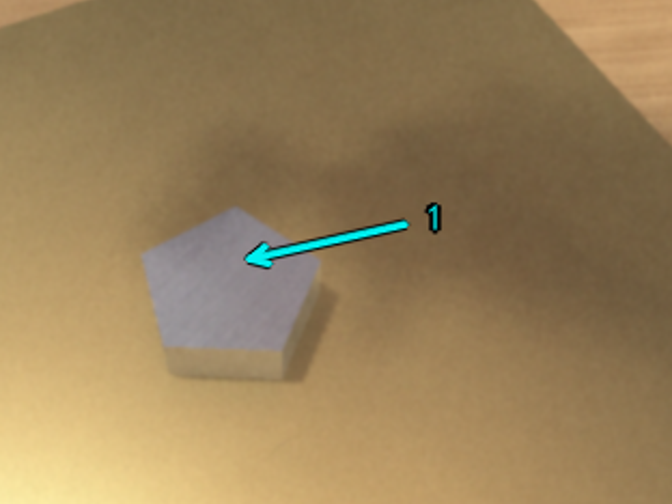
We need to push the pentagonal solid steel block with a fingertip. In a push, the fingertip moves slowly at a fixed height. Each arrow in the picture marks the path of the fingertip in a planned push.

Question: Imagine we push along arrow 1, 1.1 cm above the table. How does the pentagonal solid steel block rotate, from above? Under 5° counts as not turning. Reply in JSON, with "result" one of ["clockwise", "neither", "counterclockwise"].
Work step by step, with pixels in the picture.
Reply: The push goes from (404, 224) to (250, 259).
In the picture, it goes mostly left.
The center of mass is at (230, 297). Projected to the push's height, it's at (229, 291).
The push's line passes above the center of mass.
Pushing left, above the center of mass, turns it counterclockwise.
Answer: {"result": "counterclockwise"}
